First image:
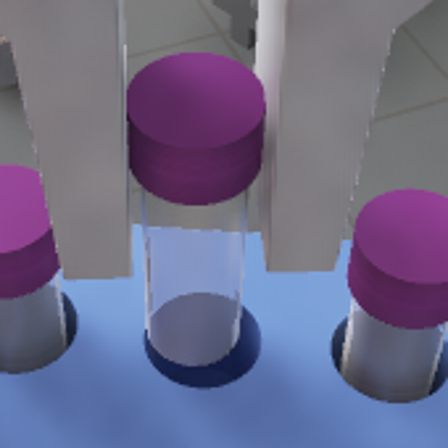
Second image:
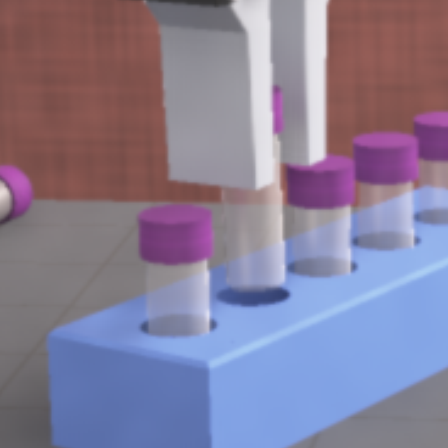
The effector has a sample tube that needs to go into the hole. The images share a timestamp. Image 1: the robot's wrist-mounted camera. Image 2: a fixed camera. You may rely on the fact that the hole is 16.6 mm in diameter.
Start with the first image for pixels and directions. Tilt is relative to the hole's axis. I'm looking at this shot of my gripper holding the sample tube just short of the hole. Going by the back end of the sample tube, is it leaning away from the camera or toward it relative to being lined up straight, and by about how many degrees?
Toward the camera, 2°
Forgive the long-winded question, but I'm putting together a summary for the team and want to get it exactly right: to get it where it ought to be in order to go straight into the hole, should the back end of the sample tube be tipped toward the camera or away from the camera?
Away
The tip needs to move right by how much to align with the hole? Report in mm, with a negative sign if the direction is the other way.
1.4
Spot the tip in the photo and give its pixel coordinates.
(193, 330)
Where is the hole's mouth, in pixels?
(202, 338)
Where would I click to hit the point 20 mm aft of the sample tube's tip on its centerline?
(194, 238)
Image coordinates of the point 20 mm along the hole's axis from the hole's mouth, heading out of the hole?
(204, 245)
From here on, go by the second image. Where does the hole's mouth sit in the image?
(253, 295)
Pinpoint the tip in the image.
(256, 285)
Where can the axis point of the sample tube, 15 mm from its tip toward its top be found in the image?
(252, 219)
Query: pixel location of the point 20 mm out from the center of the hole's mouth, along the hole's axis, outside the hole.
(251, 207)
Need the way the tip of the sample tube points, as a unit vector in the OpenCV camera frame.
[0.03, 0.97, 0.25]
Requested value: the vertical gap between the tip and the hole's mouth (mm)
2.0
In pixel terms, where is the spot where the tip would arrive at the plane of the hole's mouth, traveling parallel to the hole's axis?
(256, 293)
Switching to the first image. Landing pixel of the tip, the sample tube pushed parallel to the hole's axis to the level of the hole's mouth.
(193, 339)
